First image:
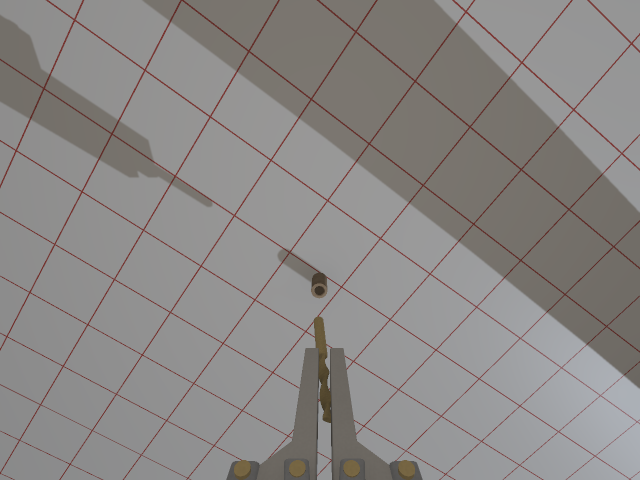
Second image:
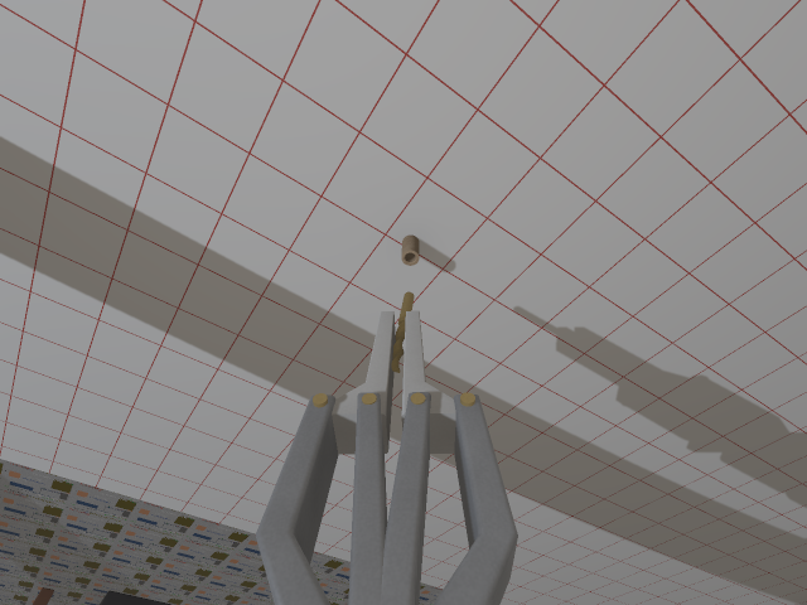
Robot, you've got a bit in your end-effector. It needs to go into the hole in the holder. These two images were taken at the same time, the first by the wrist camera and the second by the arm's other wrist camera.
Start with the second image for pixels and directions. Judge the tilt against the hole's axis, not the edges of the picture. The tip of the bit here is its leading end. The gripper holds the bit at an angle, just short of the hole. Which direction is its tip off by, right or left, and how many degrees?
Right, 5 degrees
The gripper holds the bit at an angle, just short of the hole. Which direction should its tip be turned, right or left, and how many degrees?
Left, 5 degrees
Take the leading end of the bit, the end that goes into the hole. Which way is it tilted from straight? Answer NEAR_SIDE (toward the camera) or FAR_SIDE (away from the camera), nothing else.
FAR_SIDE
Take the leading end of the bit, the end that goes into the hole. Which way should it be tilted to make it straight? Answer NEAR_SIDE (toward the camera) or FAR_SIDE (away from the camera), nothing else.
NEAR_SIDE
